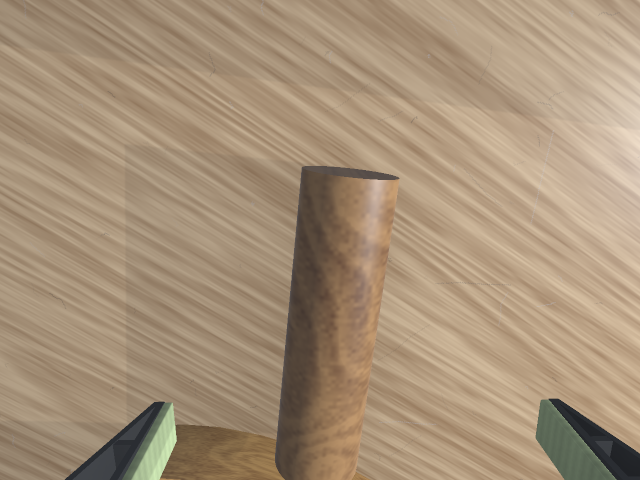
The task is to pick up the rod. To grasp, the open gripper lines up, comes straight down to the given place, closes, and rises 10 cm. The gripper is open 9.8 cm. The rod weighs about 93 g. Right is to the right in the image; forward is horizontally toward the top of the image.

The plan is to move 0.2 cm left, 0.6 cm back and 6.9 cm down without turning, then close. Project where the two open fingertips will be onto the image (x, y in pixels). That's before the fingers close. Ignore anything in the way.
(223, 327) and (453, 326)

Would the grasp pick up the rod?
Yes

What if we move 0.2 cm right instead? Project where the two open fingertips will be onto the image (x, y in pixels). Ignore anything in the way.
(183, 421) and (545, 418)
